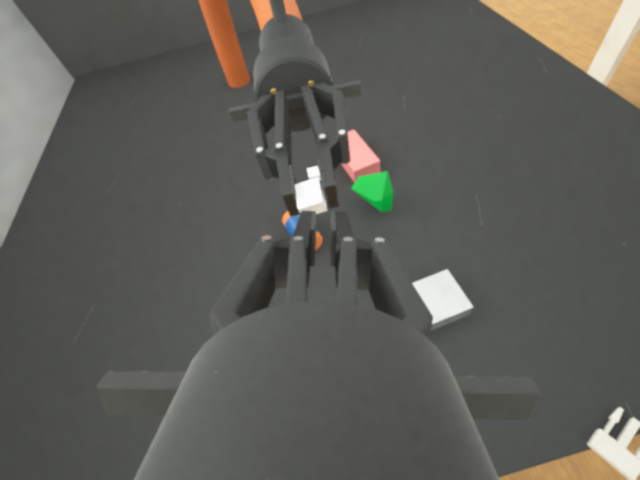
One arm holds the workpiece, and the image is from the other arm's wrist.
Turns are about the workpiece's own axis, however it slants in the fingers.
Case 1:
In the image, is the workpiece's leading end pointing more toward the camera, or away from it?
Toward
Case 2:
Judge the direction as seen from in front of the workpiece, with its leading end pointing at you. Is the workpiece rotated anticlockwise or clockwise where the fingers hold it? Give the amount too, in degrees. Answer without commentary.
9° anticlockwise
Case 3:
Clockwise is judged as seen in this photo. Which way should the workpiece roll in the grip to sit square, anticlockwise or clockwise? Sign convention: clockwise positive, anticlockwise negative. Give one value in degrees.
9
